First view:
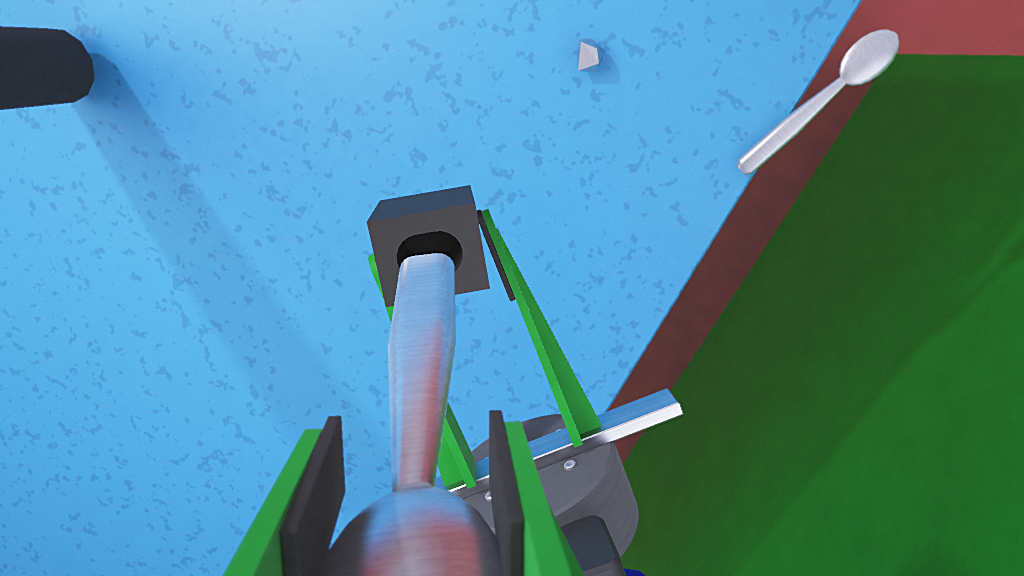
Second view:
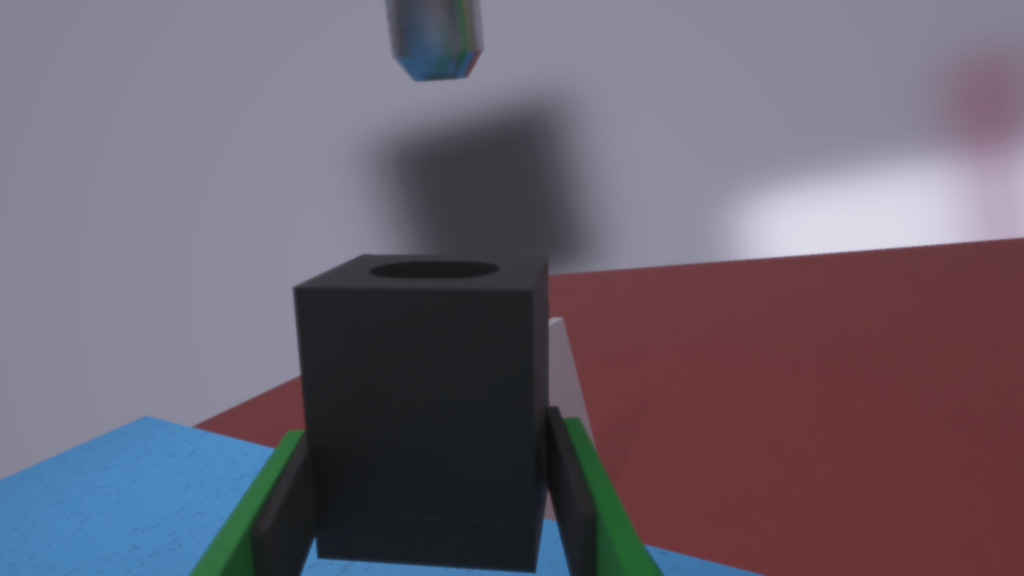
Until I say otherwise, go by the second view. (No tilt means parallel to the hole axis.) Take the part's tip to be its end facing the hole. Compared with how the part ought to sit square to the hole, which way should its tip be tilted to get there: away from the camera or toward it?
Toward it
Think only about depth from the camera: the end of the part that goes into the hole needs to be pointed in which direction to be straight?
Toward the camera
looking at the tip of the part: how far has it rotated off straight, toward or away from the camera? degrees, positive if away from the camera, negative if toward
+9.5°
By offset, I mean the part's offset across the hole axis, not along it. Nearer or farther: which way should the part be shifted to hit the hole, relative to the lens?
Nearer
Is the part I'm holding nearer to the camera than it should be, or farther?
It's farther than it should be.
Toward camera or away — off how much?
4.7 mm away from the camera.
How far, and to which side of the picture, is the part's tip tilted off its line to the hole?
4.4° to the right
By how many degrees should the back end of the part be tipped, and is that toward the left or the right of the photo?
4.4°, toward the right.
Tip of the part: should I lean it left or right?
Left.
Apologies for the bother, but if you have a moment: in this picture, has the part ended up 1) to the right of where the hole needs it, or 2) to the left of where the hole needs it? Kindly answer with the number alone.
1
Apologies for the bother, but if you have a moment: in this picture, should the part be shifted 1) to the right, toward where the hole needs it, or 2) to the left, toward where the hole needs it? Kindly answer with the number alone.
2
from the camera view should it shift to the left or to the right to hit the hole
to the left
